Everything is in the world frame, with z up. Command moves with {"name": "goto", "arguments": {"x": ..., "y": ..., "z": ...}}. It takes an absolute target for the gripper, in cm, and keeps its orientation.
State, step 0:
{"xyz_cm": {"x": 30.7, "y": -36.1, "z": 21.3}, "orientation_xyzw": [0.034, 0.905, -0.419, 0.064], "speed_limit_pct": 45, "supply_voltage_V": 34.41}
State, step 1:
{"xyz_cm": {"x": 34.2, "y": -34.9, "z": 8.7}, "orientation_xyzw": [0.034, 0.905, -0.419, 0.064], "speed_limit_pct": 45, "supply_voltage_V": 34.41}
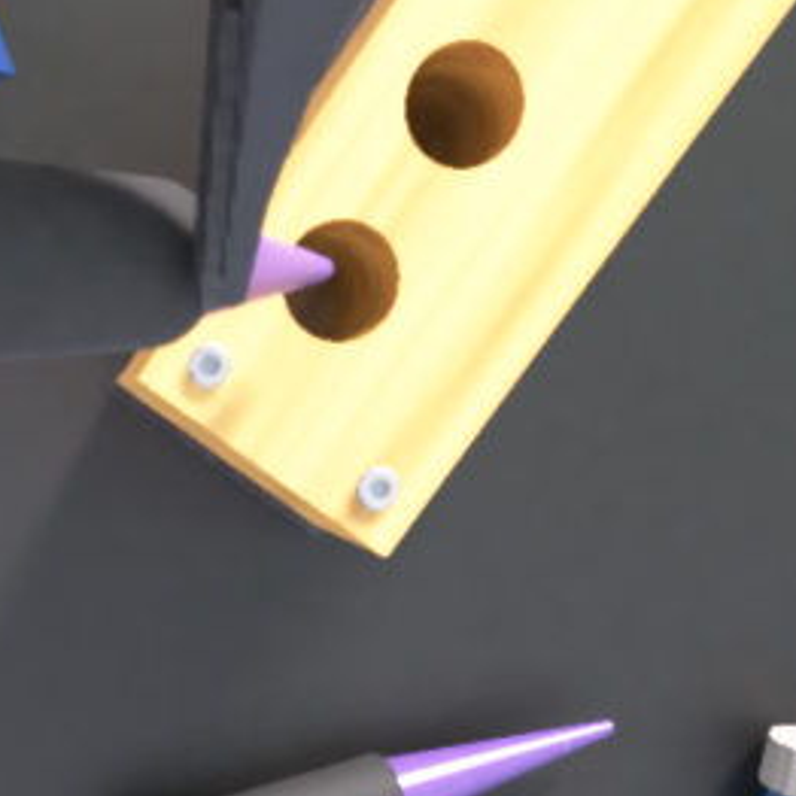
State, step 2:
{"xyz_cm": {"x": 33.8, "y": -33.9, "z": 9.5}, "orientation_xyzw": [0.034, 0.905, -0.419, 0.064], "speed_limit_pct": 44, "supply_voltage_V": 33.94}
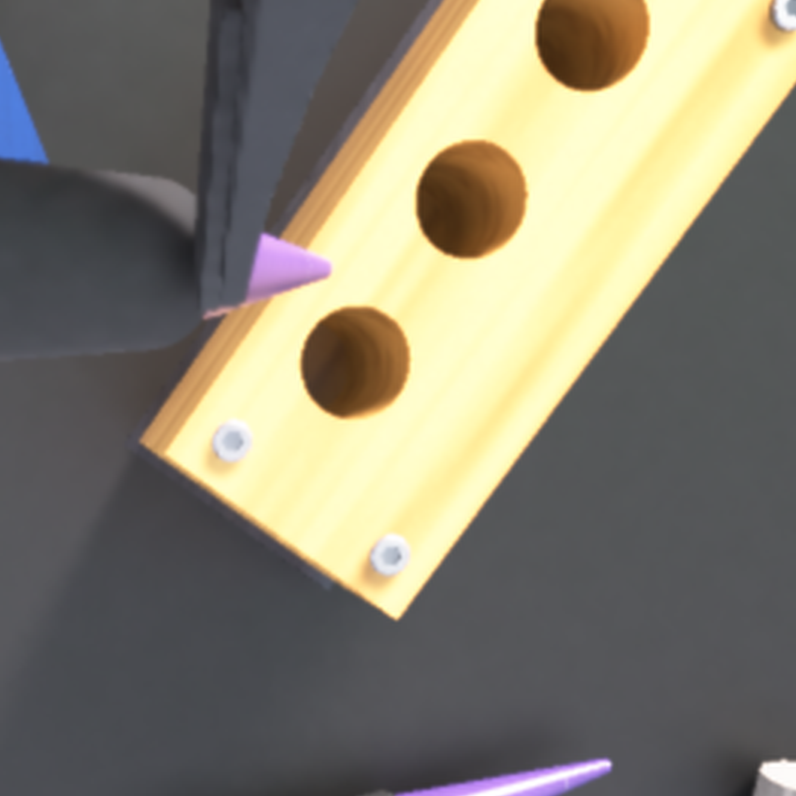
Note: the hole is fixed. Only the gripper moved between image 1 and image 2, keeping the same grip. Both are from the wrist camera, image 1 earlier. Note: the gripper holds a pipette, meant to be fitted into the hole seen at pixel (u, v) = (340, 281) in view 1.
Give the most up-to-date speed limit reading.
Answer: 44%
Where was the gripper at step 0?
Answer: {"x": 30.7, "y": -36.1, "z": 21.3}
